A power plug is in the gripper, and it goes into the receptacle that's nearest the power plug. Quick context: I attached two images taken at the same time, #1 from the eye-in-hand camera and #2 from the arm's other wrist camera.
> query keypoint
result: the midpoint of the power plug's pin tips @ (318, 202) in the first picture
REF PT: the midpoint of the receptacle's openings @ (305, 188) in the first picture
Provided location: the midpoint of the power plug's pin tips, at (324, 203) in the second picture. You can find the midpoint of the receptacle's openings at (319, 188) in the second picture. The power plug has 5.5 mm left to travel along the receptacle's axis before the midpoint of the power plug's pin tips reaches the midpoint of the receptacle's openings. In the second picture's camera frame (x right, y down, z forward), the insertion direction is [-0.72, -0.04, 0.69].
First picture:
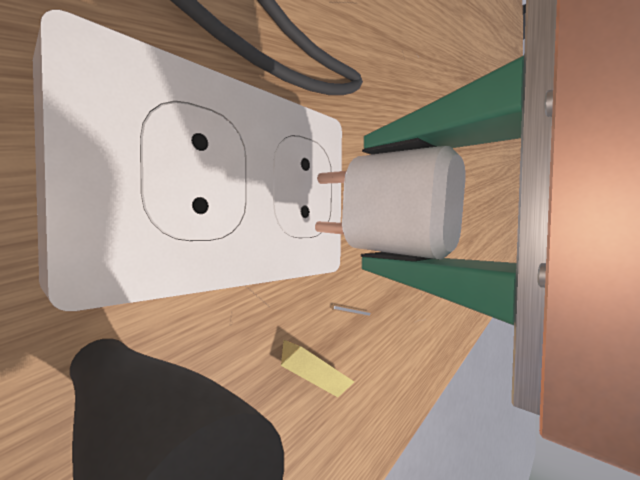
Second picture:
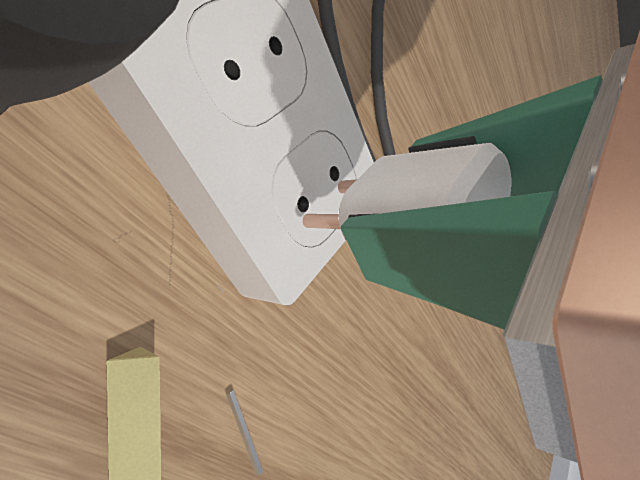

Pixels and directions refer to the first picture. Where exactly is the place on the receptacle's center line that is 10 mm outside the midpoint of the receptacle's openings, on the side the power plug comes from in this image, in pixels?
(323, 186)
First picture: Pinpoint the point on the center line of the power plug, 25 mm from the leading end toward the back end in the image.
(371, 203)
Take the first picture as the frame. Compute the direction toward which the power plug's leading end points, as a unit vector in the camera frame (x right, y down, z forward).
[-0.72, -0.09, 0.68]
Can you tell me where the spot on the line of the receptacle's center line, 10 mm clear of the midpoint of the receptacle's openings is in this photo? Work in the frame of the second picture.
(342, 186)
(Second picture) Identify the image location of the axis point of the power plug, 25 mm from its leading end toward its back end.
(388, 201)
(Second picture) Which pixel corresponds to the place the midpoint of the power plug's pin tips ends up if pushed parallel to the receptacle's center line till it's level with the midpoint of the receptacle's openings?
(312, 204)
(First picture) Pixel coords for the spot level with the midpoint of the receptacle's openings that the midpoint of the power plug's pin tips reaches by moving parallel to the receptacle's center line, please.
(309, 203)
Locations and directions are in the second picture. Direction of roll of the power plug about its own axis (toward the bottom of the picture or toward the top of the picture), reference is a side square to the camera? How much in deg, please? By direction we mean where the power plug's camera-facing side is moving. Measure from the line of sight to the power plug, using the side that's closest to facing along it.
33° down
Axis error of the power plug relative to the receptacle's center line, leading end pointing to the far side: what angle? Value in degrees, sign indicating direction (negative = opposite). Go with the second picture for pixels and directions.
3
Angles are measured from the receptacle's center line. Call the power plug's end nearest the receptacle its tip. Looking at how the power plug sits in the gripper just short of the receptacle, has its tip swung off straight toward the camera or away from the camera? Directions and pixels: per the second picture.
Its tip has swung 3° away from the camera.
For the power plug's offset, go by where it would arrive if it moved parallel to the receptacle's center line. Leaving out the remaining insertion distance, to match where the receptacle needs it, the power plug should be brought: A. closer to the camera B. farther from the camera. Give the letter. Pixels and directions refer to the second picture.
B
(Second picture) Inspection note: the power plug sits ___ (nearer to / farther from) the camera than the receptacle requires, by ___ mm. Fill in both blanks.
Nearer to, 4.0 mm
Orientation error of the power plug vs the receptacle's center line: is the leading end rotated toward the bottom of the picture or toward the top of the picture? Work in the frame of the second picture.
up
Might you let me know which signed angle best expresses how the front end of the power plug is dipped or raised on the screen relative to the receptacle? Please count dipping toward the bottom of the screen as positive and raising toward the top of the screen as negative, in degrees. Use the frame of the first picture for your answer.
-3°
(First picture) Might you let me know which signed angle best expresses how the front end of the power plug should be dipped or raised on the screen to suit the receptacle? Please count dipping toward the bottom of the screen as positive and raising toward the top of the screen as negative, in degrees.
+3°
